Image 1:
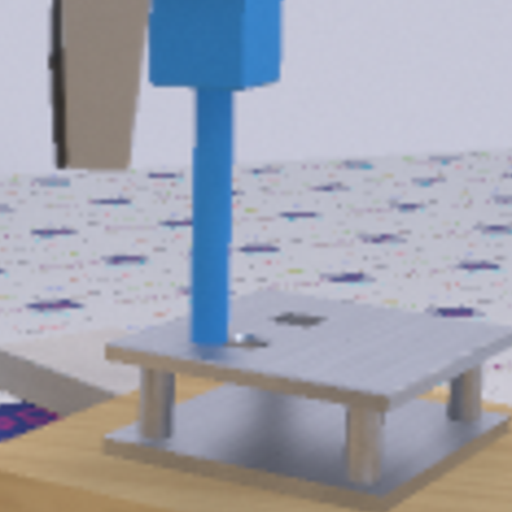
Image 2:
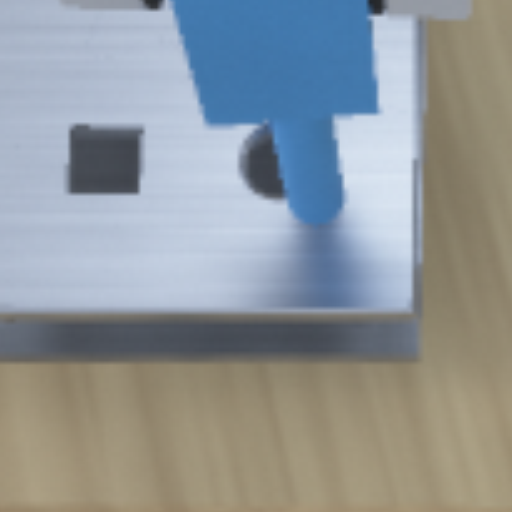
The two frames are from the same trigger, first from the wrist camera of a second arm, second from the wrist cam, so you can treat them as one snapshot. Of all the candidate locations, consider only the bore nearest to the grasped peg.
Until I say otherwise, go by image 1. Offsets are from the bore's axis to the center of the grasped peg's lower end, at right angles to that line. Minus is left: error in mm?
-5.0 mm
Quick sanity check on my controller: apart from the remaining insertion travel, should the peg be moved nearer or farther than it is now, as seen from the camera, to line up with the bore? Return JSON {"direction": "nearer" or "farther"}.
{"direction": "farther"}
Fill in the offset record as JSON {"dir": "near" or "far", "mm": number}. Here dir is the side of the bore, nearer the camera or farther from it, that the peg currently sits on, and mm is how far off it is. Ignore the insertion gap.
{"dir": "near", "mm": 1.1}
